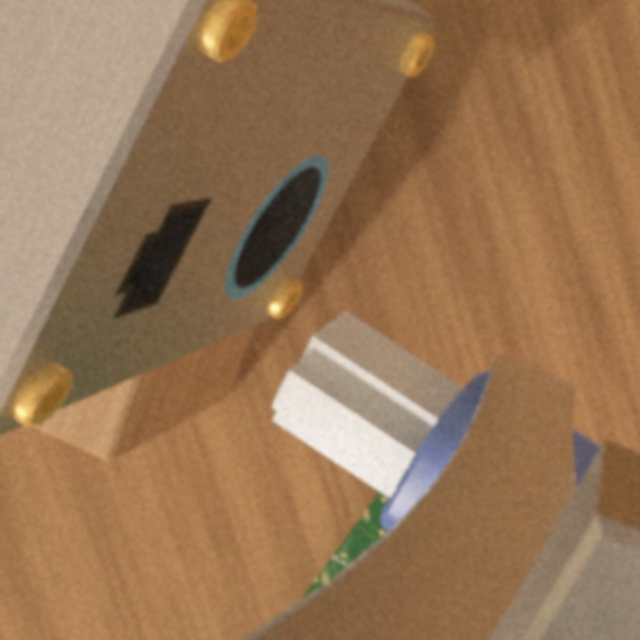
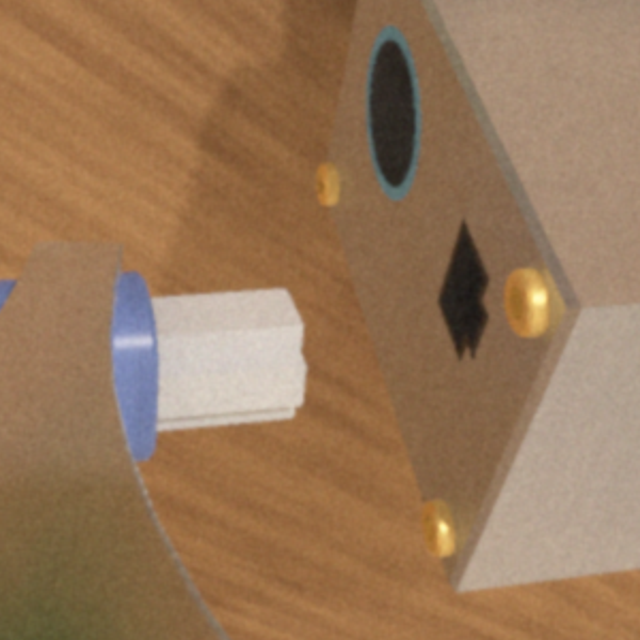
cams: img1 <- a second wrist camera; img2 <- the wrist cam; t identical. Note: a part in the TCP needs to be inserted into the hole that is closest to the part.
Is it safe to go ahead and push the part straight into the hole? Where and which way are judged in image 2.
No. Tilt the part's back end 2° away from the camera, pivoting on its tip. Roll it 16° clockwise, as seen from its back end. Shift the part 5.1 mm up in the image and 3.3 mm away from the camera. Then guide it straight in.

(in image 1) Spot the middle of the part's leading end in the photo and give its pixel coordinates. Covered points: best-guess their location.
(308,364)

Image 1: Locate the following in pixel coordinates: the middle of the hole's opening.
(163,256)

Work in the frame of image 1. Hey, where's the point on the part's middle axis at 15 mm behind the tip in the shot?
(430,445)

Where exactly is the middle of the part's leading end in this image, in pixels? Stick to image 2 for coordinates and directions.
(291,352)

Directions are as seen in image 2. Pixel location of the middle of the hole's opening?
(462,290)

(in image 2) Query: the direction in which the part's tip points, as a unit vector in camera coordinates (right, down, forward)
[0.97, -0.05, 0.24]

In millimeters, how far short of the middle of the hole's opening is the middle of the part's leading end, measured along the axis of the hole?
20.5 mm

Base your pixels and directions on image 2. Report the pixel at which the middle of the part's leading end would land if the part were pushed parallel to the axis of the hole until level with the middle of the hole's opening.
(477,336)

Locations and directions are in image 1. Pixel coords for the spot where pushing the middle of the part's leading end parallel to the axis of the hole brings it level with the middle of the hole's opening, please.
(135,259)
